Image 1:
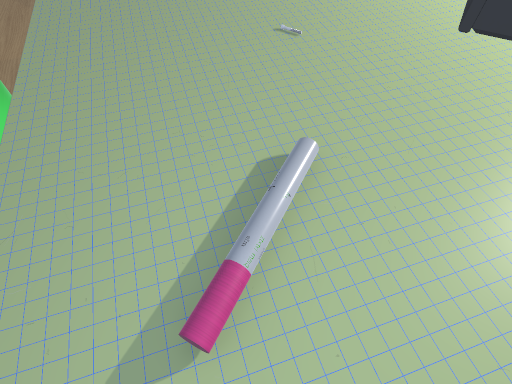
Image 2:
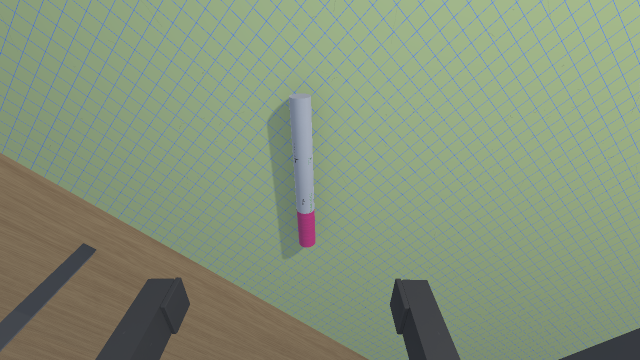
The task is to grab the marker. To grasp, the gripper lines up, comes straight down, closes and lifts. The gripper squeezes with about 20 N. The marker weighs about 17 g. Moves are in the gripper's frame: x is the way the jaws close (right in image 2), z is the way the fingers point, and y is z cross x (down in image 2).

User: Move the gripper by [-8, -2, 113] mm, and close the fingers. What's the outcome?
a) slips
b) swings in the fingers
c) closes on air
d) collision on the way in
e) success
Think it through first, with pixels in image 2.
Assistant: Open fingertips: [233, 170] and [350, 171]
Their height above the table: 14 mm
Way in: clear.
The fingers overlap it by 2 mm from their tips.
They meet a corner or a slope.
That's too steep for friction to hold.
Answer: a

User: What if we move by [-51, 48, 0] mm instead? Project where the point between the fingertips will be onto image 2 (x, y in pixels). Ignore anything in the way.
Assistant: [200, 349]

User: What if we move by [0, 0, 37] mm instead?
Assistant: [295, 236]

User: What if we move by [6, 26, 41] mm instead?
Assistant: [306, 262]
